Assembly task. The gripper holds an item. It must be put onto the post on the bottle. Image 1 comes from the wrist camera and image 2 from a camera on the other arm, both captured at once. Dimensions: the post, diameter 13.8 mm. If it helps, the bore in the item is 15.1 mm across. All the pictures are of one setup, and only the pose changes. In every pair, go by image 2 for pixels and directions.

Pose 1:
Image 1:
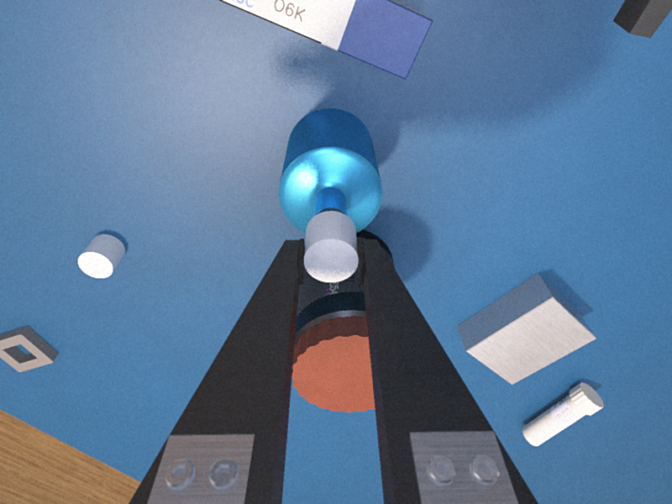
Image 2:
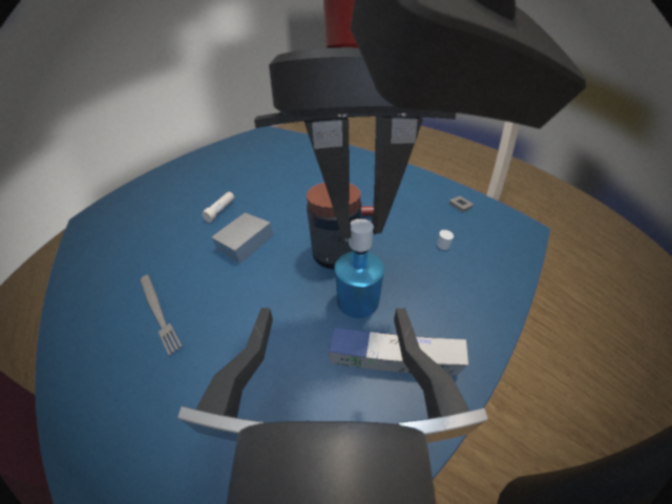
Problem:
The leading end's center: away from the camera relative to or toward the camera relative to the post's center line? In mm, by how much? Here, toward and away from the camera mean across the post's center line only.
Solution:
0.0 mm
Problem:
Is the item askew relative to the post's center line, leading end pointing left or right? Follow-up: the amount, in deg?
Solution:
0.0 deg
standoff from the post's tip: 7.1 mm

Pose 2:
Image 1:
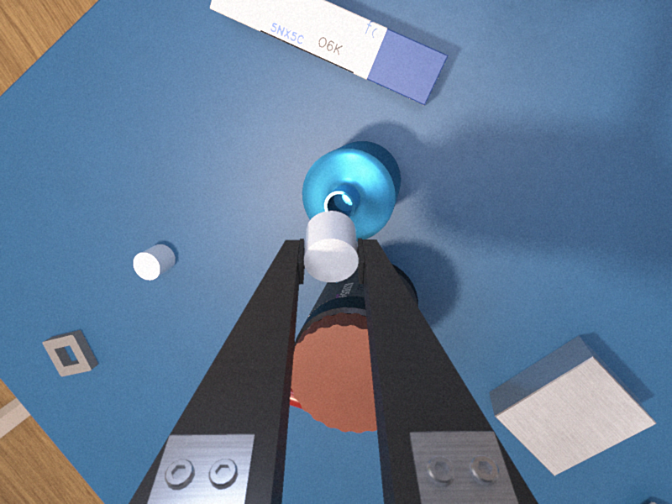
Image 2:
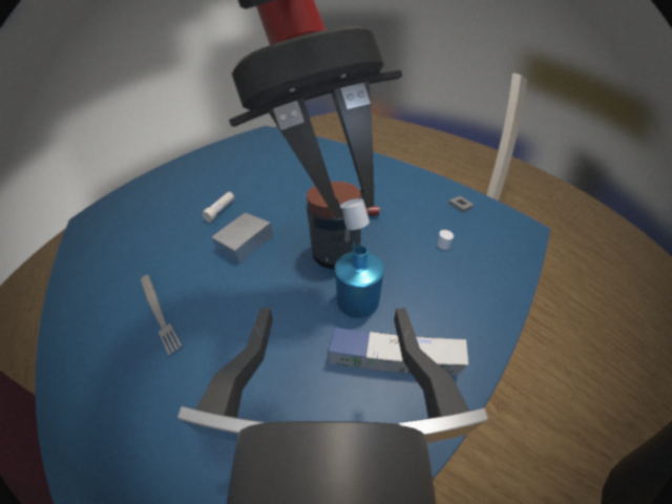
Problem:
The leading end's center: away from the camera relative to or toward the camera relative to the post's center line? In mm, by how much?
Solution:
away, 4.0 mm
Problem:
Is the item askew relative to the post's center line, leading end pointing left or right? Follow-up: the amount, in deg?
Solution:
right, 16.2 deg
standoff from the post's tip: 24.3 mm
